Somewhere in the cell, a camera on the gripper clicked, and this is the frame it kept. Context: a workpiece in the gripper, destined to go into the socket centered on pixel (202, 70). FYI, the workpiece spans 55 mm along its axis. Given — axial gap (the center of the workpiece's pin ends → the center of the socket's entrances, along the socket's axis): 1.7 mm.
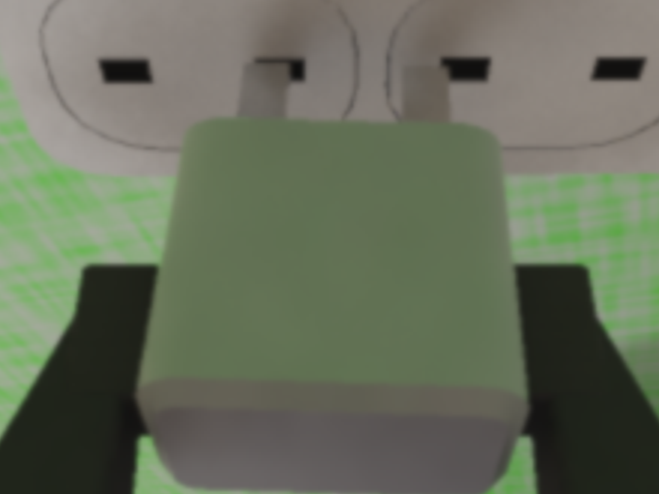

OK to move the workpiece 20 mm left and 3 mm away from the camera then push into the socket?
No. Swing the workpiece's tail end 2 deg right, pivoting on its tip. Then make that move, and guide it straight in.
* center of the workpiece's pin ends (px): (345, 72)
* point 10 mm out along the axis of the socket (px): (196, 123)
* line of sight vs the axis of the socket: 46 deg
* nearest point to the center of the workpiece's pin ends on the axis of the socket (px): (201, 79)
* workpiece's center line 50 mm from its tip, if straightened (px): (351, 408)
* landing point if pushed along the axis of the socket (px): (345, 63)
